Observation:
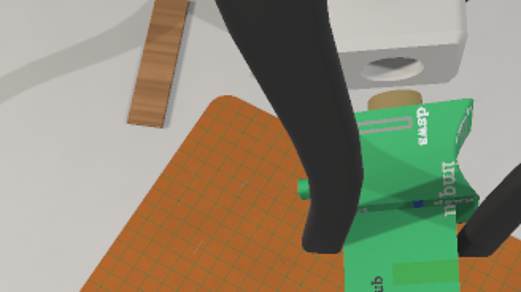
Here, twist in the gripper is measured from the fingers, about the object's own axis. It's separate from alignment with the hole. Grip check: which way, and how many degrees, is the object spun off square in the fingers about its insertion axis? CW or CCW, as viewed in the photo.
CCW 16°
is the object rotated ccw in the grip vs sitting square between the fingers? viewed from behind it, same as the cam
yes
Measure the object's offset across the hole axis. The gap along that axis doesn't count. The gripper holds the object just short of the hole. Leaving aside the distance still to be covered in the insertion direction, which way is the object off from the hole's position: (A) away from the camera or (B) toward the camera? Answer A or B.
B
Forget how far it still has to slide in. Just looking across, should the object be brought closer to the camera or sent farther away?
farther away
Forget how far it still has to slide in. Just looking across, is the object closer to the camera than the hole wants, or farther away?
closer
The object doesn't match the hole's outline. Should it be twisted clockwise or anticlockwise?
clockwise
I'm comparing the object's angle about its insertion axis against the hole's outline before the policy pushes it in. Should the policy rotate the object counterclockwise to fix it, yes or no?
No.
